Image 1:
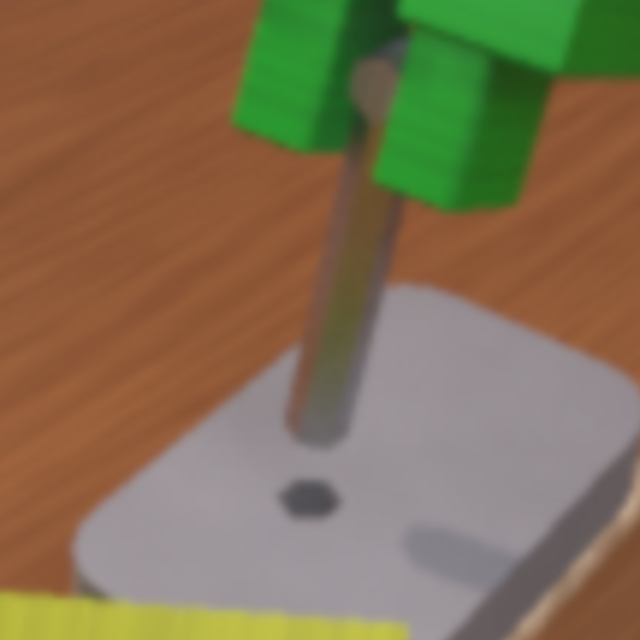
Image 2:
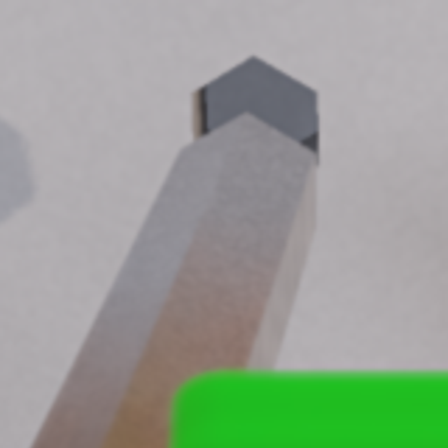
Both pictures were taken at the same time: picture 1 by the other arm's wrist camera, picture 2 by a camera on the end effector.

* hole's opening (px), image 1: [309, 499]
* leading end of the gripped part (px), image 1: [314, 432]
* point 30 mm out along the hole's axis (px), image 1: [321, 332]
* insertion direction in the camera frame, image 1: [-0.12, 0.78, 0.61]
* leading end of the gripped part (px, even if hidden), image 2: [249, 185]
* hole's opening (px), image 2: [255, 129]
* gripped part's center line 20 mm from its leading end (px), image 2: [193, 329]
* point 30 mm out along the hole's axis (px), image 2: [221, 262]
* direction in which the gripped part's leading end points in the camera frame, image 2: [0.13, -0.55, 0.82]
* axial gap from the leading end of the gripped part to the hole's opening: 12 mm
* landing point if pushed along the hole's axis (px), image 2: [260, 139]
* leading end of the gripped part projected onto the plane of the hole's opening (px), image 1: [310, 495]
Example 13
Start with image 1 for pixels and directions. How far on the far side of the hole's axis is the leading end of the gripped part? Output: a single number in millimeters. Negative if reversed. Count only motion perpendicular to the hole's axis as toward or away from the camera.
+1
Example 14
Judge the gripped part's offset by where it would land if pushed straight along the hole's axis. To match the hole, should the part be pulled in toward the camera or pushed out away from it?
Pulled in
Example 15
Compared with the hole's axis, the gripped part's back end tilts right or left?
right
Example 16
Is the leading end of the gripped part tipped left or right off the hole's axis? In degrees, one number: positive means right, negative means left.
-8
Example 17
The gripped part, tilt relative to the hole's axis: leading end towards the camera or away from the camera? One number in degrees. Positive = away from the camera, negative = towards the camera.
-3
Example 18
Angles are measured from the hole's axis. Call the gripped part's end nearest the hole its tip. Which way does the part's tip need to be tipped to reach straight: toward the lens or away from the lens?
Away from the lens, by 3°.
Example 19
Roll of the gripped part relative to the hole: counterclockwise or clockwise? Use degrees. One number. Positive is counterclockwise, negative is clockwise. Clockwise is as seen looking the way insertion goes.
-1
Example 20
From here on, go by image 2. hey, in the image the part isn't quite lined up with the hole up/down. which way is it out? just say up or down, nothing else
down
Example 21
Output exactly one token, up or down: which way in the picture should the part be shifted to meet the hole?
up
